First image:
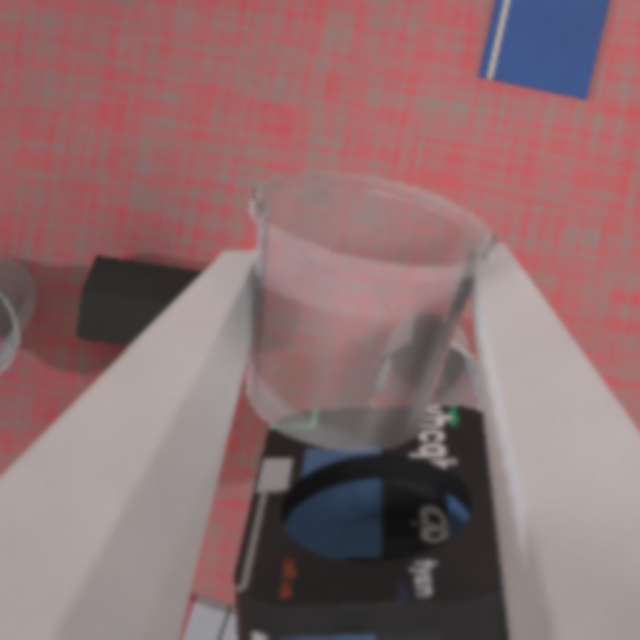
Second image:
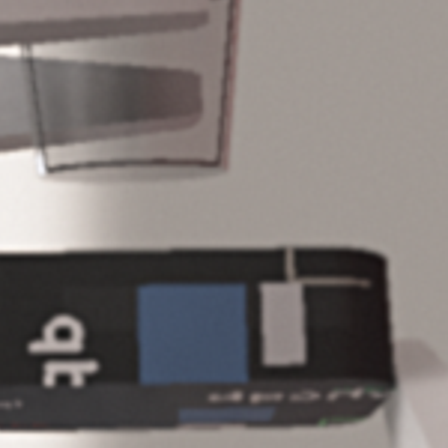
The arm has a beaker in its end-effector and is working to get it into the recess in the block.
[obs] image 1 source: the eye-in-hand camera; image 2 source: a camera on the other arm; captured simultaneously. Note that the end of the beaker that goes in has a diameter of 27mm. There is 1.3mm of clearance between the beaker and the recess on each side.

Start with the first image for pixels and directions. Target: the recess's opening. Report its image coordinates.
(376, 503)
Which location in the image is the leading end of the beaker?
(335, 400)
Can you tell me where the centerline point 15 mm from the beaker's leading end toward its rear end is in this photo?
(355, 308)
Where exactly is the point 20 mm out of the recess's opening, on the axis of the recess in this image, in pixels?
(372, 381)
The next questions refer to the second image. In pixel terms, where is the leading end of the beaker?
(133, 174)
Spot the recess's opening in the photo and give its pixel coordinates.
(143, 288)
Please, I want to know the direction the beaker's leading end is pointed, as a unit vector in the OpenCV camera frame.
[0.04, 0.99, -0.14]
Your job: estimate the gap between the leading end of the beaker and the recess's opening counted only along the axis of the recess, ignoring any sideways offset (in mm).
17.8
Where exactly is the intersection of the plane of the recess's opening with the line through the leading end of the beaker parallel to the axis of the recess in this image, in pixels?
(133, 298)
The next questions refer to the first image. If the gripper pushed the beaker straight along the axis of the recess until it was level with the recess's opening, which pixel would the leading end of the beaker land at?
(339, 510)
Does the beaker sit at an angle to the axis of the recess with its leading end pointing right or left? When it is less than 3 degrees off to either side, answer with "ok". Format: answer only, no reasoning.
Left
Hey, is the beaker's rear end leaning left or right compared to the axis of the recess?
Right
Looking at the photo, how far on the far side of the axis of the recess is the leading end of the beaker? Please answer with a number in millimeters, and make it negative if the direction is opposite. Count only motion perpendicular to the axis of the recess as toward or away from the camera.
-1.2
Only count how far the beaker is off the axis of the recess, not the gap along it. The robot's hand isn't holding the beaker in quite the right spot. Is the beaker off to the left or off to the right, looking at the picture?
It's off to the left.
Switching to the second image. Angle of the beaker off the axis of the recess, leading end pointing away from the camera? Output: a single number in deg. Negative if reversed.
13
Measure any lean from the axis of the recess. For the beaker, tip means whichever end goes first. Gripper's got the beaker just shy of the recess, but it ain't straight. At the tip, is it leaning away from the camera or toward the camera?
Away
